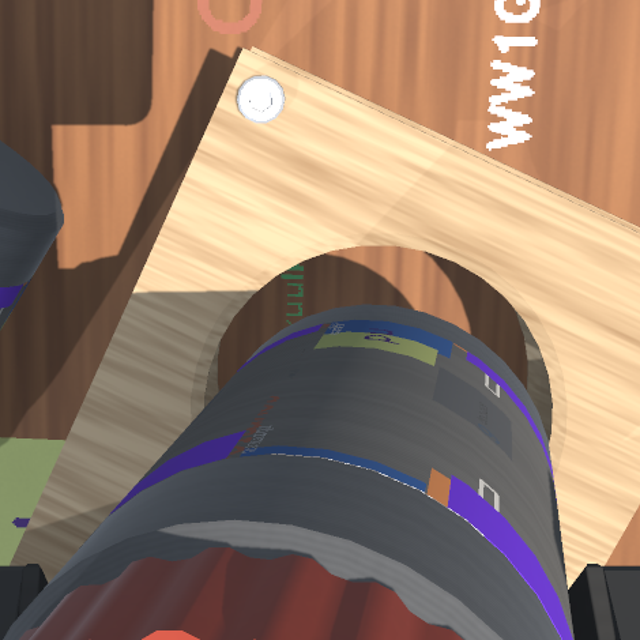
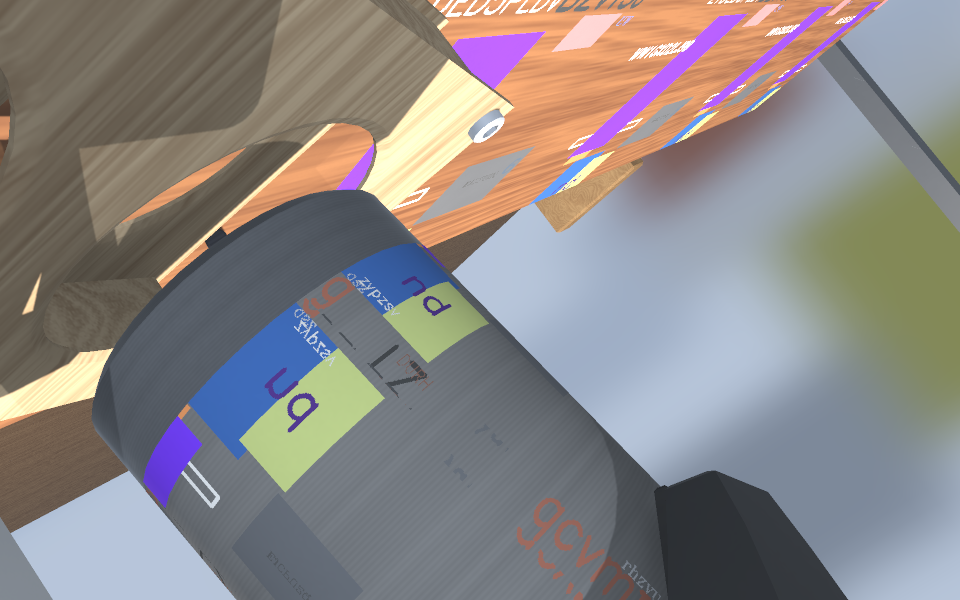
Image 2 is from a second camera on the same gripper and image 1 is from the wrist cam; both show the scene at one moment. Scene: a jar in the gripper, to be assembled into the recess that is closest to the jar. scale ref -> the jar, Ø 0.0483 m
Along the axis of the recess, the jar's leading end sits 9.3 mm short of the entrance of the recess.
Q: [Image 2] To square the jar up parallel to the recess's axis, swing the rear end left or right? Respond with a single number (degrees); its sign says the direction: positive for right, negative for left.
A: -7
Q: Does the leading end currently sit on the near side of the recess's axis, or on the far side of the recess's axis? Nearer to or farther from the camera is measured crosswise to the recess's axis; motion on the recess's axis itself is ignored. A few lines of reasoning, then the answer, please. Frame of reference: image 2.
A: Image 2: leading end at (243, 308), recess at (228, 248)
Image 1: leading end at (378, 466), recess at (376, 417)
Let g be the gap along the axis, d the offset away from image 2's camera, and s the offset to the right in image 2
s ≈ -3.2 mm
In image 2 it looks 8.0 mm out along the axis: 0.95 g + 0.32 d = 8.0
In image 1 it looks -0.7 mm across the axis (right is positive): 0.87 d - 0.5 s = -0.7
Solving: g = 9.3 mm, d = -2.6 mm
Answer: near side
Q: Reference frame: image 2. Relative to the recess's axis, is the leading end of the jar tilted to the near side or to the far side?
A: far side
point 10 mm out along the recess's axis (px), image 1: (379, 440)
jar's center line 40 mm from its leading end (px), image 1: (337, 592)
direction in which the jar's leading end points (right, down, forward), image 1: [0.23, -0.14, 0.96]
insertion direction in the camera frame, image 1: [0.07, -0.18, 0.98]
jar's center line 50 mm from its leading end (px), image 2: (491, 582)
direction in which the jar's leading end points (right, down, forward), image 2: [-0.69, -0.70, 0.17]
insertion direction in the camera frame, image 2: [-0.59, -0.80, 0.10]
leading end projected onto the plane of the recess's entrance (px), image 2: (206, 255)
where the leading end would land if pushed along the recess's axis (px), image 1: (375, 442)
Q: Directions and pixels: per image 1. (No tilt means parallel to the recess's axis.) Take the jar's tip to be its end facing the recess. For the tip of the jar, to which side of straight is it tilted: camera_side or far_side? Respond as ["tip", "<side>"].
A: ["tip", "far_side"]
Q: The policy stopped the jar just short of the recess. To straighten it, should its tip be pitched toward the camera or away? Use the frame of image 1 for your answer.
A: Its tip should be pitched toward the camera.
